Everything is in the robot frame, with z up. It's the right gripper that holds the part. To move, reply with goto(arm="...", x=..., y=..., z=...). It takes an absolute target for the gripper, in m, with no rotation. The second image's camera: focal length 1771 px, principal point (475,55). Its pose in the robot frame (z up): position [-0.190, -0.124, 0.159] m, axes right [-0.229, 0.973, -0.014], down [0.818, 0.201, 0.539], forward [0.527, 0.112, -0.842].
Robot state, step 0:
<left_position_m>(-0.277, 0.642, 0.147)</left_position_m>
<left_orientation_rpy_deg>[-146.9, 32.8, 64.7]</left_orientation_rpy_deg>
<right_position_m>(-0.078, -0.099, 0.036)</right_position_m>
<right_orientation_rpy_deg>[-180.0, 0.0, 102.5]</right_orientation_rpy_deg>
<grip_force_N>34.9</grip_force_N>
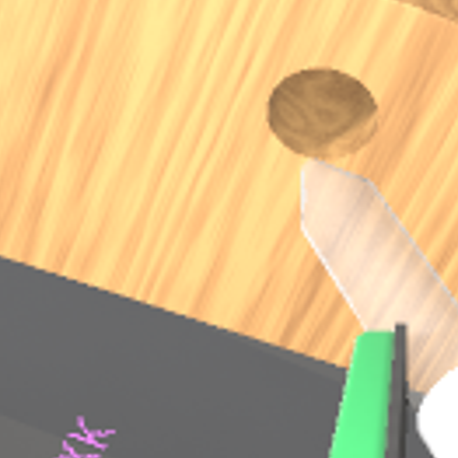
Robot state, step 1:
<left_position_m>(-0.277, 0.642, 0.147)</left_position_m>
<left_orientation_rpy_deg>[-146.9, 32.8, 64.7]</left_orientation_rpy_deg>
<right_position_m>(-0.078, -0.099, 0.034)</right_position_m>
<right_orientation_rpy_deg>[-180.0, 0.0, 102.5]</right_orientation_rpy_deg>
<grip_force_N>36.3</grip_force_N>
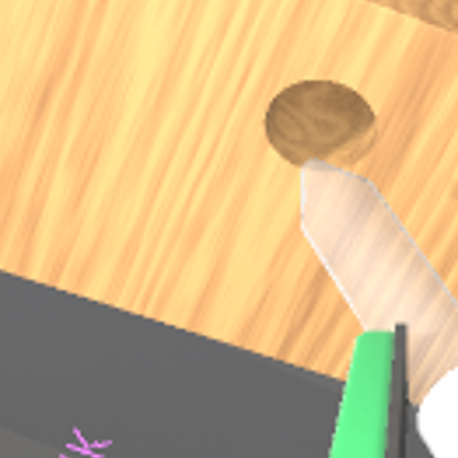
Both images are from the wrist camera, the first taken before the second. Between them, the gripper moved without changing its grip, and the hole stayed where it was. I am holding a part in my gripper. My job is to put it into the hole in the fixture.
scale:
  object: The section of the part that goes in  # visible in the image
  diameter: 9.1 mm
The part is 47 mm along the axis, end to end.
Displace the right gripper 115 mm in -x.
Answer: goto(arm="right", x=-0.193, y=-0.099, z=0.034)

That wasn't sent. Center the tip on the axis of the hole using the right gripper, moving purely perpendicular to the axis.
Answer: goto(arm="right", x=-0.078, y=-0.099, z=0.034)

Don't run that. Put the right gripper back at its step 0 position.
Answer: goto(arm="right", x=-0.078, y=-0.099, z=0.036)
